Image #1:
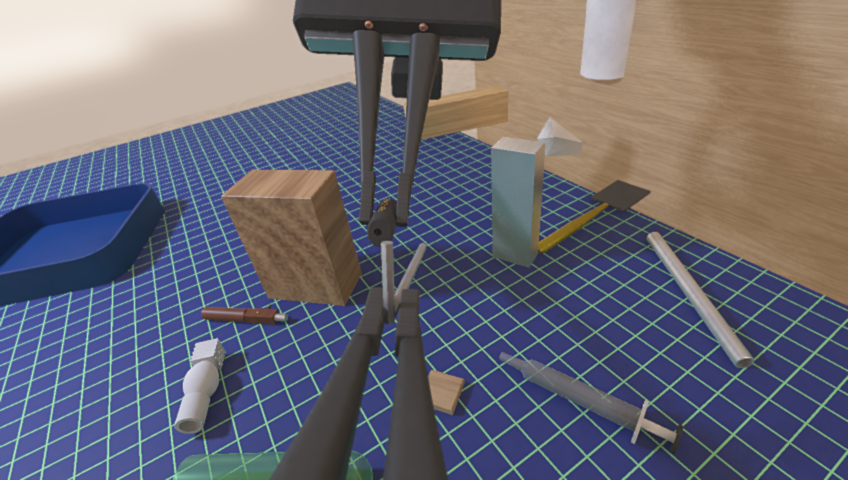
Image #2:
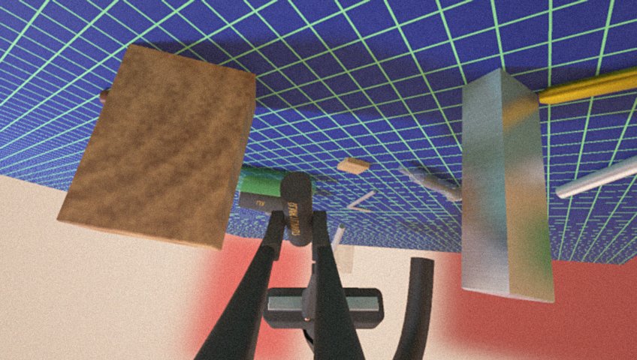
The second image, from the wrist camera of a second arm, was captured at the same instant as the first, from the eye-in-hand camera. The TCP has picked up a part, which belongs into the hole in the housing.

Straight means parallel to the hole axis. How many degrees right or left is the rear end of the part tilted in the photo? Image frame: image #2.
7.4° left.
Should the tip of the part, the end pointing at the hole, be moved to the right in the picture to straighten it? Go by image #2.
No
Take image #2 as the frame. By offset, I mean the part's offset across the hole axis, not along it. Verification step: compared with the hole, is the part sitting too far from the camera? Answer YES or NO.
YES
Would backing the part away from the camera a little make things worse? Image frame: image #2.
Yes
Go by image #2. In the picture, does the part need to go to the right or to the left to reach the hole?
It needs to go to the left.
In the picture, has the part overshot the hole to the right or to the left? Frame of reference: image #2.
It has overshot to the right.
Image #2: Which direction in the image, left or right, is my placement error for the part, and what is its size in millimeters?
Right, 25.1 mm
